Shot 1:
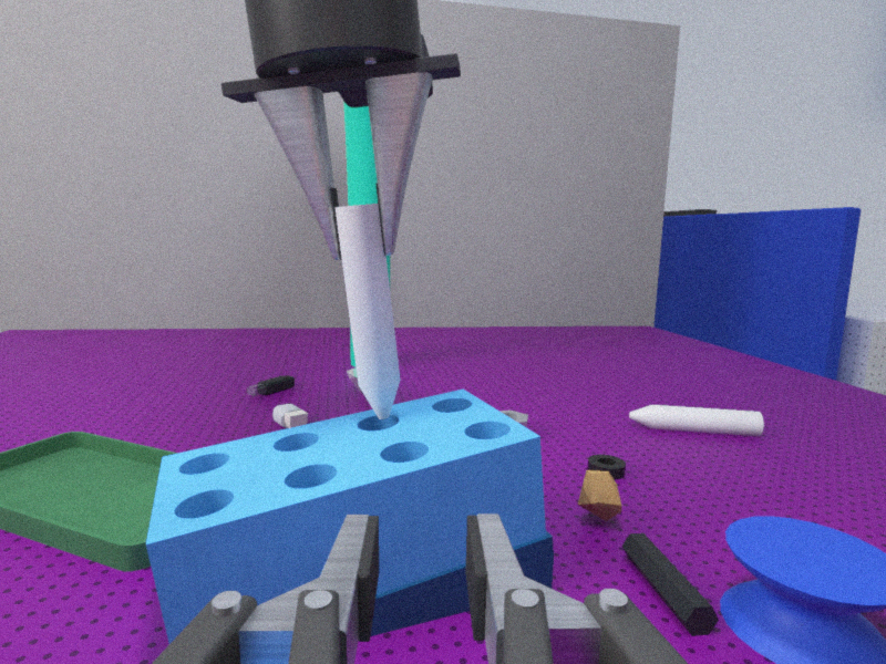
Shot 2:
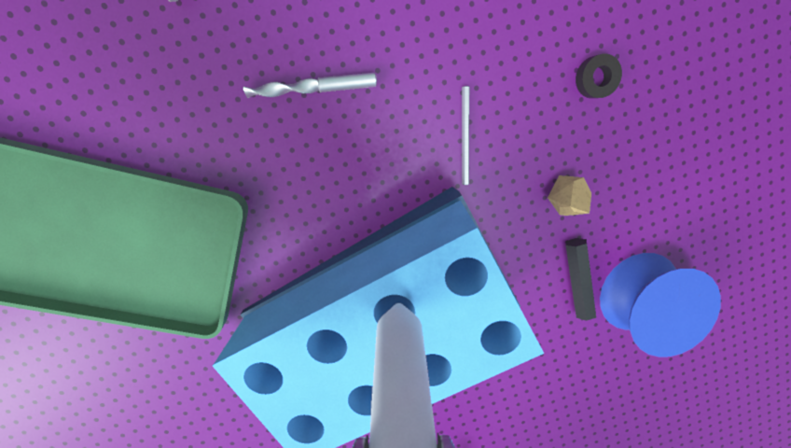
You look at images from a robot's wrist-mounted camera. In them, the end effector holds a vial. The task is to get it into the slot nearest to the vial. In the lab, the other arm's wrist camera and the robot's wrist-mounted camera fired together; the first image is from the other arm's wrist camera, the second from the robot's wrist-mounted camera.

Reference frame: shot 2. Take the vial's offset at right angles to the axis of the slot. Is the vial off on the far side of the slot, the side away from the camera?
No

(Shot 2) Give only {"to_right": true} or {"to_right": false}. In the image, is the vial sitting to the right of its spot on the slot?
{"to_right": true}

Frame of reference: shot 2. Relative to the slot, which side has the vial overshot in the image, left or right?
Right

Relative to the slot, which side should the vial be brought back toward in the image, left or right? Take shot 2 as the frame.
Left
